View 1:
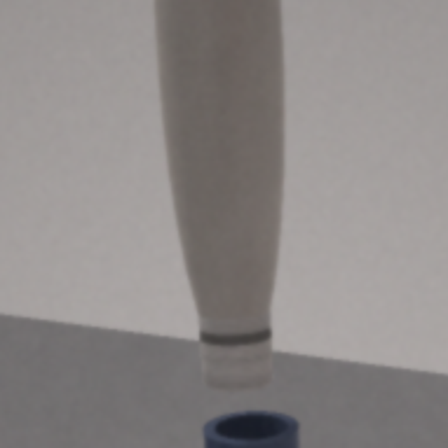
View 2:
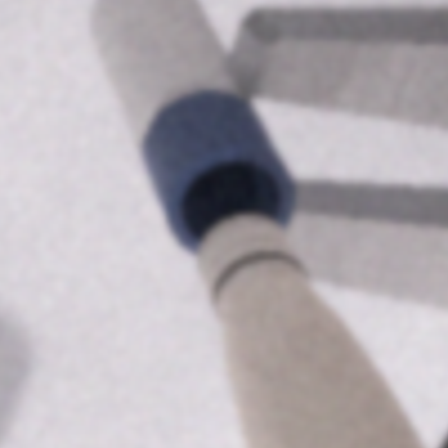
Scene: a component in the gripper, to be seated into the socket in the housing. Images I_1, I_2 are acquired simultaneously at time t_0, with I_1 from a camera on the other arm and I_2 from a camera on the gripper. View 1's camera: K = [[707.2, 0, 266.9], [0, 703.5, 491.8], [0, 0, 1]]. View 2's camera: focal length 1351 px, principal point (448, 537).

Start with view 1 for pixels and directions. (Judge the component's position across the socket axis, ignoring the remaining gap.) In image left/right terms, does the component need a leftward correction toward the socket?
No
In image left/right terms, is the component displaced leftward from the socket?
Yes
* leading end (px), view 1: (238, 382)
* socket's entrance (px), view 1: (251, 426)
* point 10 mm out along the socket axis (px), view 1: (247, 344)
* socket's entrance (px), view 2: (231, 205)
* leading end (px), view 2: (243, 254)
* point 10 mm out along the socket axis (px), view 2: (263, 273)
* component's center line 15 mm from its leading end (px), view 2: (294, 366)
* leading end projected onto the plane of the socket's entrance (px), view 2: (226, 217)
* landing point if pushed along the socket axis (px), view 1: (240, 426)
